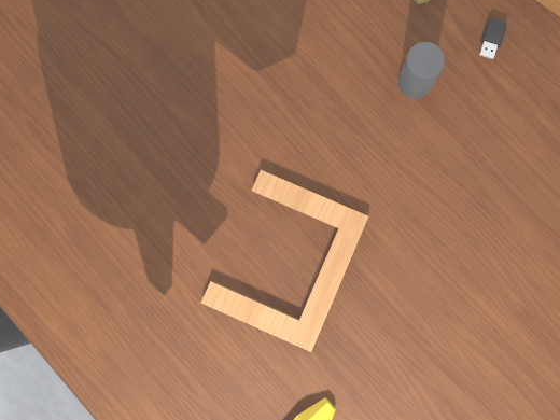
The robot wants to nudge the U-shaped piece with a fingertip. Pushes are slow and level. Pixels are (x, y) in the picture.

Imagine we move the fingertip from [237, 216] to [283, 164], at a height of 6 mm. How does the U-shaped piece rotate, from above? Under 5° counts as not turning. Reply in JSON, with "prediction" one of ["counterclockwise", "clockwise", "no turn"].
{"prediction": "clockwise"}
